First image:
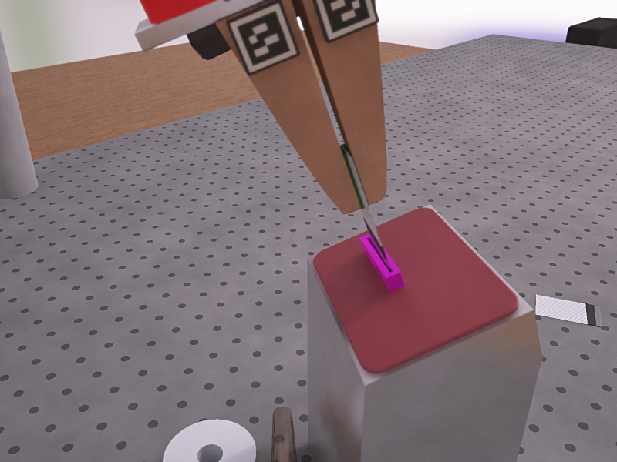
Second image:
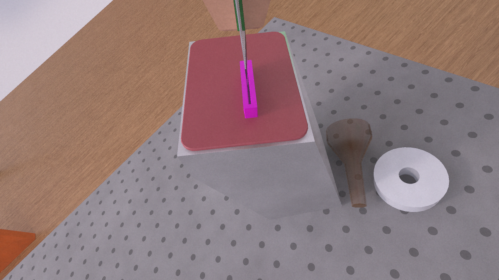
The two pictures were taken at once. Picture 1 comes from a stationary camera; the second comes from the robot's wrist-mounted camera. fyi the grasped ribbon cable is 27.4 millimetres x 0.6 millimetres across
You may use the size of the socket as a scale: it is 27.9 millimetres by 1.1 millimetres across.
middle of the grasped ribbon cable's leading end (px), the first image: (379, 252)
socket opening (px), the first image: (378, 253)
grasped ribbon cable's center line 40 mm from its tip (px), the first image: (348, 161)
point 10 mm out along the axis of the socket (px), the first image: (372, 234)
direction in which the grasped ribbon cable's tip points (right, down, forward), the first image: [0.34, 0.83, 0.44]
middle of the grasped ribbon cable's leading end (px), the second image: (246, 63)
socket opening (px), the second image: (247, 82)
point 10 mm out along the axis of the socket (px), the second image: (245, 66)
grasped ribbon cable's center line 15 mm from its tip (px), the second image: (243, 37)
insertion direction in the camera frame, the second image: [0.06, 0.54, 0.84]
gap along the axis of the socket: 0.57 cm
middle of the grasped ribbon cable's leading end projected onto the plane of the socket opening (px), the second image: (247, 72)
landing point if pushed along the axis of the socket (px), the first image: (383, 263)

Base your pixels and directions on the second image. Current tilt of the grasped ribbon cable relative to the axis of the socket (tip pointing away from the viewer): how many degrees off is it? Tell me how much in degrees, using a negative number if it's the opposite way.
4.7

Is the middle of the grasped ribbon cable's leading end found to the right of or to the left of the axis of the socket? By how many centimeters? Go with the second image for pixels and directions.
right, 0.07 cm

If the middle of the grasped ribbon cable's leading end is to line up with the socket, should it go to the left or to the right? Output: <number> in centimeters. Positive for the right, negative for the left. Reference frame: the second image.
-0.07

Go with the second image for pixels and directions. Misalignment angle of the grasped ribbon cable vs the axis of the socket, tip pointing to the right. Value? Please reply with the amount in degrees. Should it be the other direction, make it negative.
0.7

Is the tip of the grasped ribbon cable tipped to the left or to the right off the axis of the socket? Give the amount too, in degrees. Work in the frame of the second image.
right, 0.7°

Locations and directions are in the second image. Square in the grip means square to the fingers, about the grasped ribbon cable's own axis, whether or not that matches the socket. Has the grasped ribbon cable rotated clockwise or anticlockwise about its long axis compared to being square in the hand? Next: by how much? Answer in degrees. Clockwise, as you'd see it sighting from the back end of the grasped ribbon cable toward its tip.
0.0°

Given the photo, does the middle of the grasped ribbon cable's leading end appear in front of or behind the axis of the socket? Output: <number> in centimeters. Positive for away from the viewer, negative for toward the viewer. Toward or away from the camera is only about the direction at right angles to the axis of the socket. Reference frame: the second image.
0.72

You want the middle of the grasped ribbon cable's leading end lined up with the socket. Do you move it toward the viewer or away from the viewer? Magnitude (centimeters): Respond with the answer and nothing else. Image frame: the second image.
toward, 0.72 cm

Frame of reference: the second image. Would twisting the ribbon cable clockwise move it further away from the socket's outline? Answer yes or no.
Yes

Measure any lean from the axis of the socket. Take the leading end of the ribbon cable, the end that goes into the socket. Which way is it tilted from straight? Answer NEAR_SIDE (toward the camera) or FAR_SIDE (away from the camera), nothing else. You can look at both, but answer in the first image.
NEAR_SIDE

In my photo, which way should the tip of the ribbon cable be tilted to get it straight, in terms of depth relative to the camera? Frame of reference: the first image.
Away from the camera
